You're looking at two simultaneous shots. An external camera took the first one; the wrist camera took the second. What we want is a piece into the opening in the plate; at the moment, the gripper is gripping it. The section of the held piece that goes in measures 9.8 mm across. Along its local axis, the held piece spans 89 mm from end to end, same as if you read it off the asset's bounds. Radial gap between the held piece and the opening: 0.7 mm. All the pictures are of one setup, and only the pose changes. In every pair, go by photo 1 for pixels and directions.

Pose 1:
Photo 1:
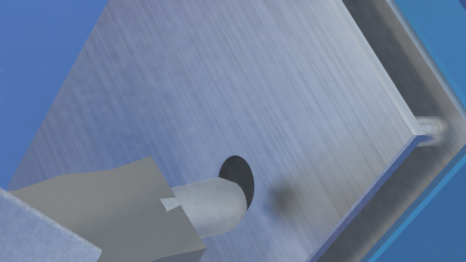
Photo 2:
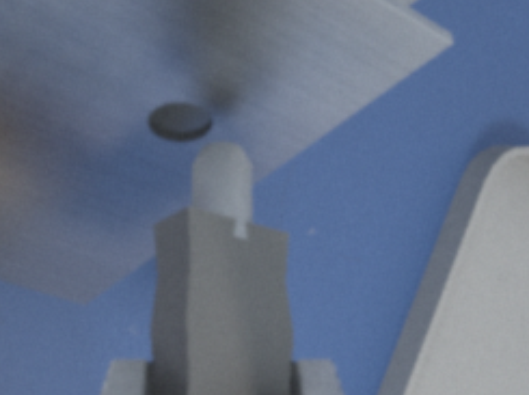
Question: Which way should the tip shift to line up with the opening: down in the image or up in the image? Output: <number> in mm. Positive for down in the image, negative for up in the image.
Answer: -2.9

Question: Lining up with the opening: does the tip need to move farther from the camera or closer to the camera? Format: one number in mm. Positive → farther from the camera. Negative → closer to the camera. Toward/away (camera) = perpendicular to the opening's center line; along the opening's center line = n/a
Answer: +6.6

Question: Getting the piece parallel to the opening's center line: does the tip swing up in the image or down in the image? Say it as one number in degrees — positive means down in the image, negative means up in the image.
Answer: +9

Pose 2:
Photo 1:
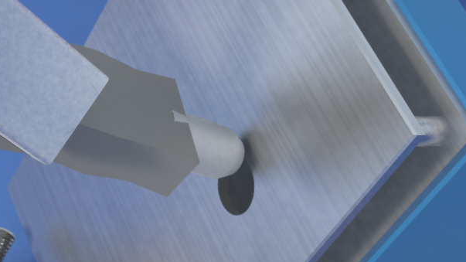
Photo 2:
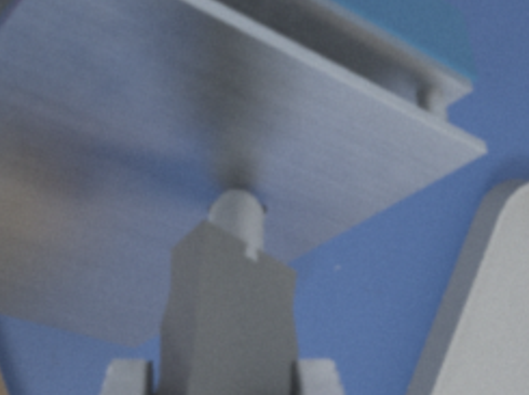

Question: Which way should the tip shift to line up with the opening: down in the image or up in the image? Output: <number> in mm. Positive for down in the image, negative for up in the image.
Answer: +5.3

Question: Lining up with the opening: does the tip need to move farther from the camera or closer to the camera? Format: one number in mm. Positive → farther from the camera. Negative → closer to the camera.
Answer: +1.4

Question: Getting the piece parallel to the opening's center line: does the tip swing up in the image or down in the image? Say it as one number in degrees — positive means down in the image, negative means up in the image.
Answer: -15

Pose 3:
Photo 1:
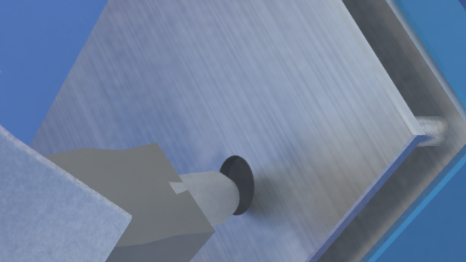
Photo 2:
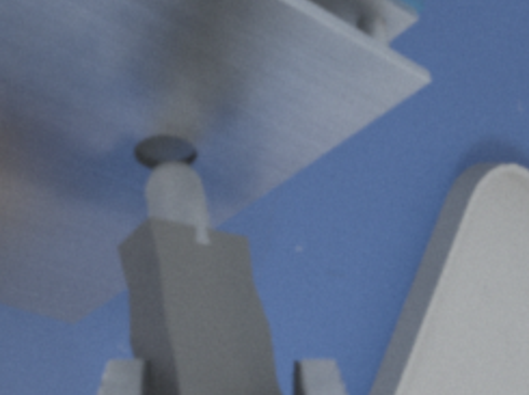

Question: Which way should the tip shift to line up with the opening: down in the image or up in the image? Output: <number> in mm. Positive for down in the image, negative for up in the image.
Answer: -1.9

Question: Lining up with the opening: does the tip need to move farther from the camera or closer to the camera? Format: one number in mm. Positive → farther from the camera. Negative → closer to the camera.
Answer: +0.4

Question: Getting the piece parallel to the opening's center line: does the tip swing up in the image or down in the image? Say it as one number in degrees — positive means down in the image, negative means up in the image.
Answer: +3

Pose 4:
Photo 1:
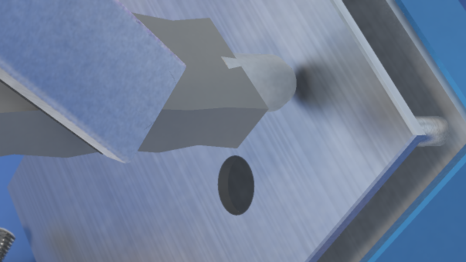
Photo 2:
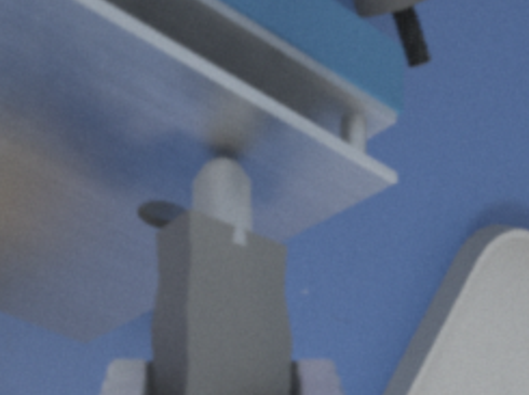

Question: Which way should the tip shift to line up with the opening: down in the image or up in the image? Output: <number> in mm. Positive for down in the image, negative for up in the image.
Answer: +18.3

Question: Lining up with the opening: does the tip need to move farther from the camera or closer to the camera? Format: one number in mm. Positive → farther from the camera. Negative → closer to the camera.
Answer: +16.3

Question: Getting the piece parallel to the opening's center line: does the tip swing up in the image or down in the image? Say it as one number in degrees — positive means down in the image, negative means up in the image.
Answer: +2
